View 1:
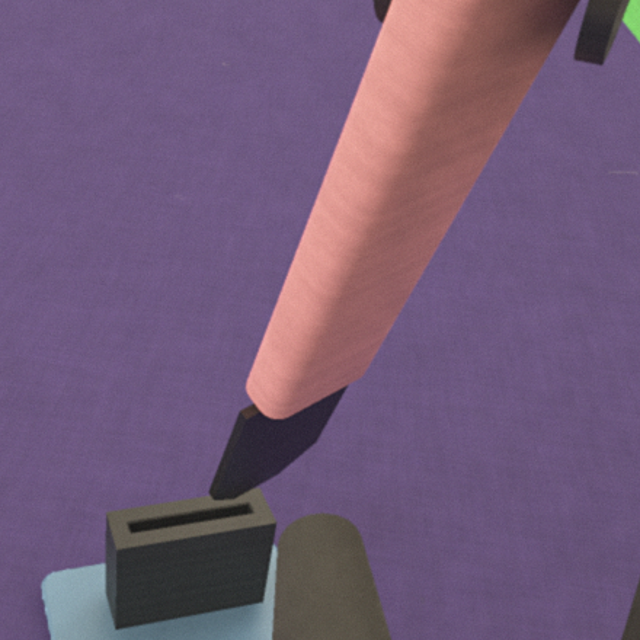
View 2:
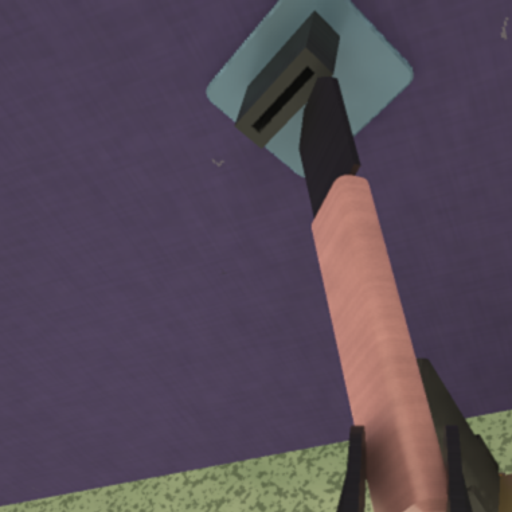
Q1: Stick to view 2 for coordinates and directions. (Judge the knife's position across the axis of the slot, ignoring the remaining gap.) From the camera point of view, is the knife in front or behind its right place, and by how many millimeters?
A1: In front, 9.4 mm
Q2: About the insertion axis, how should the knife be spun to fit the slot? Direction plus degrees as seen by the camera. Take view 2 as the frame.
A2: CW 20°
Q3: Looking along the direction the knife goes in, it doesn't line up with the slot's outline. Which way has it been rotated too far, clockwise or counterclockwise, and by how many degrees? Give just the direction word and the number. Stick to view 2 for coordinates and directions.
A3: counterclockwise 20
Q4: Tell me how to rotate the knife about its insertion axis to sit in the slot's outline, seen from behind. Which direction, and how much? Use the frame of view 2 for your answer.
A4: Clockwise, 20 degrees
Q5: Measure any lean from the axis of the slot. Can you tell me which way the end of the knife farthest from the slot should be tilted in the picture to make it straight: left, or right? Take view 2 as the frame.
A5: Left
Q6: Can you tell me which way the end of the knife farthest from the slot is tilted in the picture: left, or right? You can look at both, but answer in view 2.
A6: Right
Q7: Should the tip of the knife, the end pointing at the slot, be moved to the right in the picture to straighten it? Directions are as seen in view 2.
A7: Yes
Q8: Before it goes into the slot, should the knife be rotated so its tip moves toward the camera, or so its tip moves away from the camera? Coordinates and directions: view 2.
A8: It should be rotated so its tip moves away from the camera.
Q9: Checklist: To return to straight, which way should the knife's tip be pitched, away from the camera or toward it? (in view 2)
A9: The tip should be pitched 10° away from the camera.
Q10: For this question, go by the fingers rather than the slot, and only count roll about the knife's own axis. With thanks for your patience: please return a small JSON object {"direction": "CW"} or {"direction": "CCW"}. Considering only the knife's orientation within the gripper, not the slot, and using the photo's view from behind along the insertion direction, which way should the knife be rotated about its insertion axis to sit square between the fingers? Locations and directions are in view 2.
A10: {"direction": "CCW"}
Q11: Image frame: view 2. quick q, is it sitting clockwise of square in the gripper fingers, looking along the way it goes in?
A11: yes
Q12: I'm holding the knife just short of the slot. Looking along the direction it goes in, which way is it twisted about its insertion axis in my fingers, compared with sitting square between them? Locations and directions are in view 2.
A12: Clockwise
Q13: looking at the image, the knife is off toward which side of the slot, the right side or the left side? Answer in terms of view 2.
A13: the right side
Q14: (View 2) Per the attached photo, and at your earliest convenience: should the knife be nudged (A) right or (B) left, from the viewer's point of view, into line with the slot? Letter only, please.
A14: B
